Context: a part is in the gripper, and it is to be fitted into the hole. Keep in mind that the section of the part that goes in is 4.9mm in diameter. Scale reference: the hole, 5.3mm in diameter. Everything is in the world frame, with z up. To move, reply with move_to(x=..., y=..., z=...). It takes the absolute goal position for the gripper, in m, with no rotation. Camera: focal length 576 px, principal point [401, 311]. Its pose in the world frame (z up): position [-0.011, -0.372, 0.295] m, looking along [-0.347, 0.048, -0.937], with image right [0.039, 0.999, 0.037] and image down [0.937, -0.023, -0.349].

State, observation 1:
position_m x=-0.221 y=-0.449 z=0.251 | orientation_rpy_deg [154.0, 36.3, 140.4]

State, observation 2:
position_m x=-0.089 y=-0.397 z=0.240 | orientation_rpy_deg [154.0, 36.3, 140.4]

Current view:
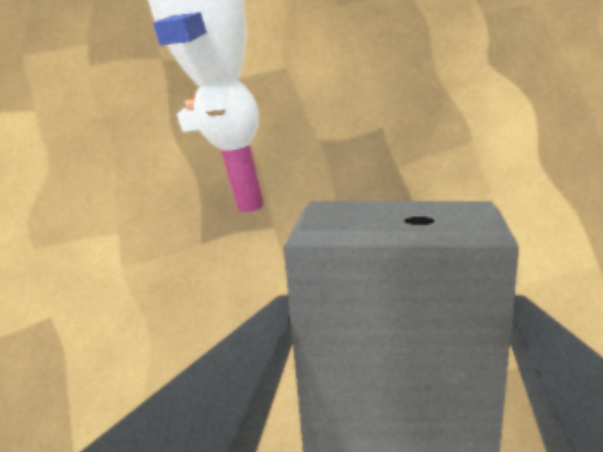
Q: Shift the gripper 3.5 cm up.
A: move_to(x=-0.089, y=-0.397, z=0.275)
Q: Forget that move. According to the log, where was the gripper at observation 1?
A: x=-0.221 y=-0.449 z=0.251
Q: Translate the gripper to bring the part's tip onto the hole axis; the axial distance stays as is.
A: move_to(x=-0.085, y=-0.368, z=0.244)
